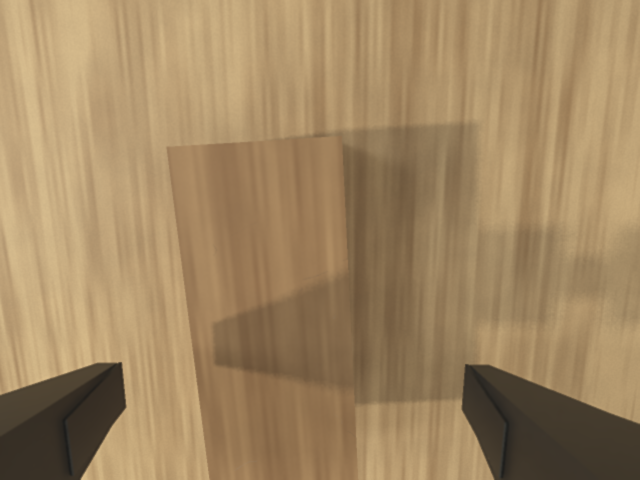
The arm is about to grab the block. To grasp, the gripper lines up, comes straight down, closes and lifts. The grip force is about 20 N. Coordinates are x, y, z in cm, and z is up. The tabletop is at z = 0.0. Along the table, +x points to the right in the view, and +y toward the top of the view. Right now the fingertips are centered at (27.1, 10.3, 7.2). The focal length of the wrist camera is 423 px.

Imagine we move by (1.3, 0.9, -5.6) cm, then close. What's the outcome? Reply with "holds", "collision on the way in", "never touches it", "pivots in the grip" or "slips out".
collision on the way in
